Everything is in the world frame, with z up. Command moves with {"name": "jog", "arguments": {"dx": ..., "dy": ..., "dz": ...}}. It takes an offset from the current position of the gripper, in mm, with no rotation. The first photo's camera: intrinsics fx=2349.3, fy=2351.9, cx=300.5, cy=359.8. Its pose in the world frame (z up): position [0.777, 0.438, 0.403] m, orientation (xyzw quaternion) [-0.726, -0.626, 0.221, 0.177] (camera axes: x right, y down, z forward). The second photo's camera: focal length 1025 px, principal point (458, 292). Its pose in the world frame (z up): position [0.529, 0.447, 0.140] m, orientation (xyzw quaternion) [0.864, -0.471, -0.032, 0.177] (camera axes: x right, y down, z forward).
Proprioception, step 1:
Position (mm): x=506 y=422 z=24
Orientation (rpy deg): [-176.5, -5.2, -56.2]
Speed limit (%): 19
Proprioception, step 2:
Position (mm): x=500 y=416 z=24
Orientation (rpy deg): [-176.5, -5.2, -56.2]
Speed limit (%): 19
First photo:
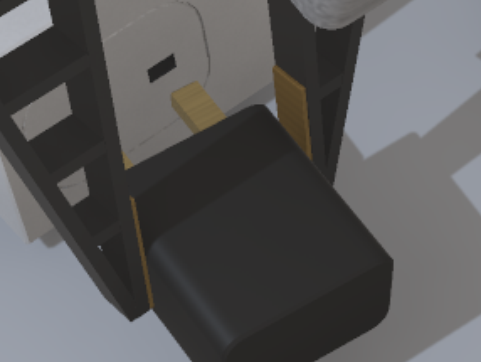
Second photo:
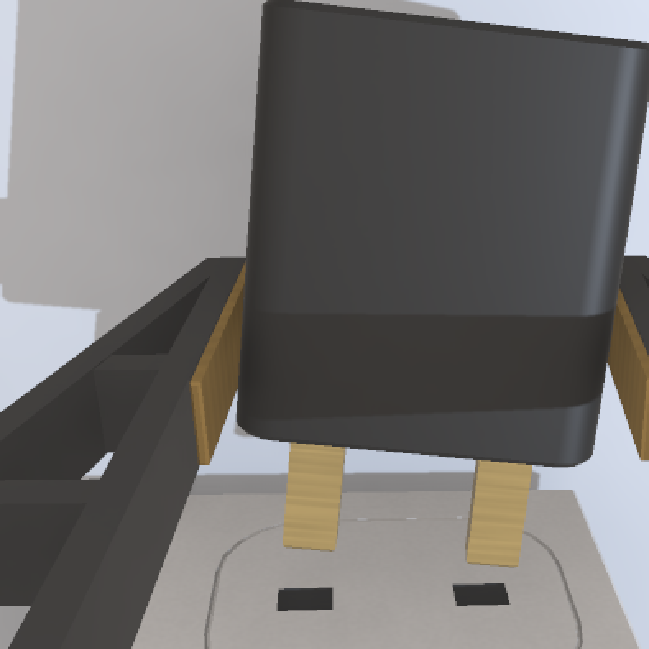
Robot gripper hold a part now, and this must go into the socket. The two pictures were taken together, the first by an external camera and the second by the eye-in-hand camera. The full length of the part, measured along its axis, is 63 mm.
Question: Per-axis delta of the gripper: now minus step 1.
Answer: x=-6 y=-6 z=0
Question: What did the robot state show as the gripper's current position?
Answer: x=500 y=416 z=24
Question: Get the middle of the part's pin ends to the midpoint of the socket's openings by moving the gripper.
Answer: {"name": "jog", "arguments": {"dx": -7, "dy": -3, "dz": -2}}
